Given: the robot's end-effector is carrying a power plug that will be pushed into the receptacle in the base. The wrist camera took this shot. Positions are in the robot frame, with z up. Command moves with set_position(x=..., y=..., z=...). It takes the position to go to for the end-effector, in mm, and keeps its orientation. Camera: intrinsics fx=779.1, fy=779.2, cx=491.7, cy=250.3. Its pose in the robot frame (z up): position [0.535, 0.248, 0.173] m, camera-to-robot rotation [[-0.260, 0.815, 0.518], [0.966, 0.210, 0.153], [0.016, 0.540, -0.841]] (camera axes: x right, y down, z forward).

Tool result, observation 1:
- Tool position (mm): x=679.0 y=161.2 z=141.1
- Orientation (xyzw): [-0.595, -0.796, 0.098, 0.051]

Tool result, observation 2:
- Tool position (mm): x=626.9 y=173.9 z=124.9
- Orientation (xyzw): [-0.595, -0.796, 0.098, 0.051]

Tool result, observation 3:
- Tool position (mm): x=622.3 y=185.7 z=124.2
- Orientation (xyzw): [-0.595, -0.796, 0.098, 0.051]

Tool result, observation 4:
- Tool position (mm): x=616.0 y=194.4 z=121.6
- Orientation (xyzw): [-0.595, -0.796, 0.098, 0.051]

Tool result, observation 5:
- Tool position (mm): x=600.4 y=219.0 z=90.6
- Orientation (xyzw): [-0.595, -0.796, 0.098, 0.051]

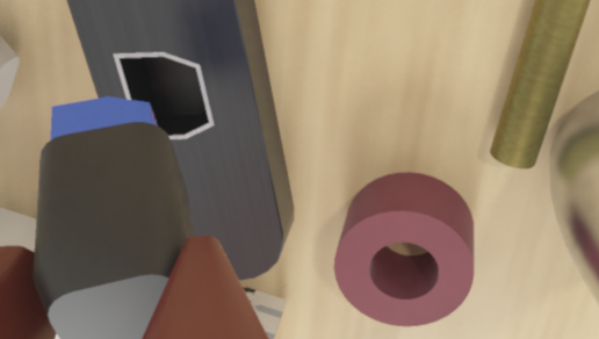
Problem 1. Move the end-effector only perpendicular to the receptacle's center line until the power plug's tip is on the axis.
set_position(x=603.3, y=219.0, z=90.6)
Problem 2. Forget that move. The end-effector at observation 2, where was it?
x=626.9 y=173.9 z=124.9
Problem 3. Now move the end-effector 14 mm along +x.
set_position(x=614.4, y=219.0, z=90.6)
